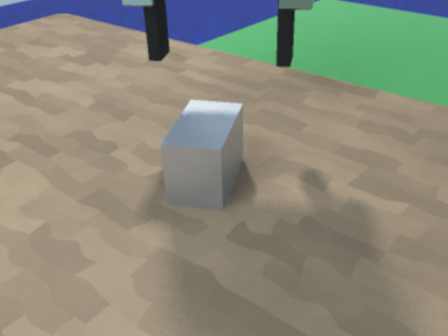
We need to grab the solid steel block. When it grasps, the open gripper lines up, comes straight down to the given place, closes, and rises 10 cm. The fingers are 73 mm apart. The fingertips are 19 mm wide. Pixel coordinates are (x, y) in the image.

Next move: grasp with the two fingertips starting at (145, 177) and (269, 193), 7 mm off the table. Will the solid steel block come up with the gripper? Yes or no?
Yes
